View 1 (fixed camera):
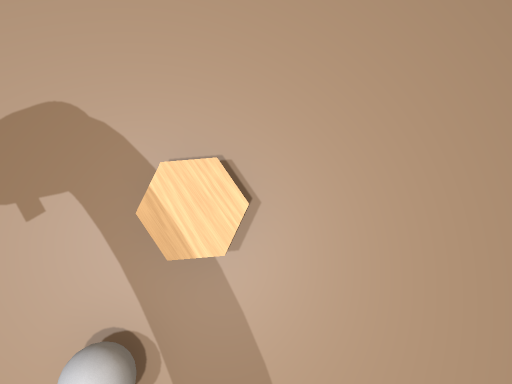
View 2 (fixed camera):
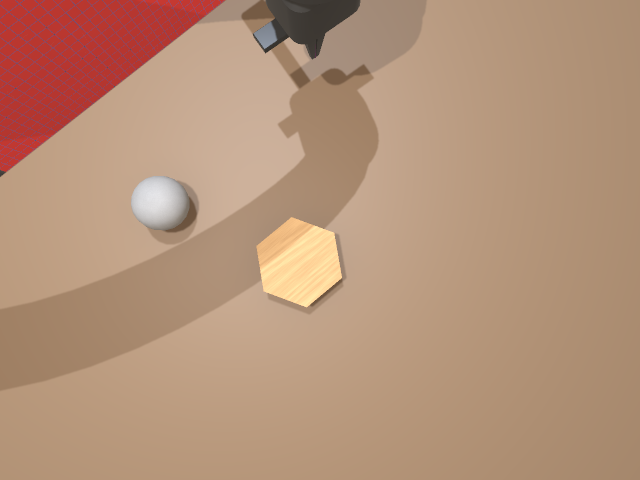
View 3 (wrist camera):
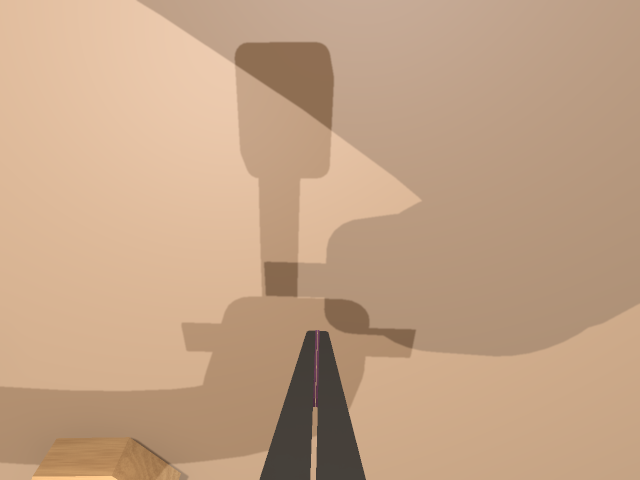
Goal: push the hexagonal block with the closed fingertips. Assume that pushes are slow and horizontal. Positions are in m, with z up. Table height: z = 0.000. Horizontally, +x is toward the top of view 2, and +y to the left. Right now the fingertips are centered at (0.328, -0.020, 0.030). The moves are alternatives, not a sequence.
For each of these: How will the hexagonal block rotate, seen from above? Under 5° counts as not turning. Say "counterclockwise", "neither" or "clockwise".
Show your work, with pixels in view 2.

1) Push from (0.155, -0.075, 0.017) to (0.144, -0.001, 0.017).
Center of mass: (299, 261)
Path: (371, 235) to (295, 247)
Looking along the push, its line passes 0.015 m right of the center of mass.
Pushing on the right turns it counterclockwise.
Answer: counterclockwise

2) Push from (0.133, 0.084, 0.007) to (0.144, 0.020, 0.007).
Center of mass: (299, 261)
Path: (209, 258) to (273, 247)
Looking along the push, its line passes 0.018 m left of the center of mass.
Pushing on the left turns it clockwise.
Answer: clockwise

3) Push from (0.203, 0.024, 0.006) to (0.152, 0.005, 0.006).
Center of mass: (299, 261)
Path: (270, 188) to (290, 239)
Looking along the push, its line passes 0.001 m right of the center of mass.
That leaves almost no lever to turn it.
Answer: neither

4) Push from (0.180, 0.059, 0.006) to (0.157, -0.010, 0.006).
Center of mass: (299, 261)
Path: (235, 212) to (304, 234)
Looking along the push, its line passes 0.028 m left of the center of mass.
Pushing on the left turns it clockwise.
Answer: clockwise

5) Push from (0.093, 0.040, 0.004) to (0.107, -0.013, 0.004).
Center of mass: (299, 261)
Path: (254, 299) to (307, 284)
Looking along the push, its line passes 0.024 m right of the center of mass.
Pushing on the right turns it counterclockwise.
Answer: counterclockwise

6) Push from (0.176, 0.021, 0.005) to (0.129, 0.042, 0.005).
Center of mass: (299, 261)
Path: (273, 215) to (251, 262)
Looking along the push, its line passes 0.043 m right of the center of mass.
Pushing on the right turns it counterclockwise.
Answer: counterclockwise

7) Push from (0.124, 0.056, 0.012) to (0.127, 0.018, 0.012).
Center of mass: (299, 261)
Path: (236, 267) to (275, 264)
Looking along the push, its line passes 0.001 m right of the center of mass.
That leaves almost no lever to turn it.
Answer: neither

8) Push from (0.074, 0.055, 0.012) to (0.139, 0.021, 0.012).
Center of mass: (299, 261)
Path: (237, 319) to (272, 252)
Looking along the push, its line passes 0.028 m left of the center of mass.
Pushing on the left turns it clockwise.
Answer: clockwise
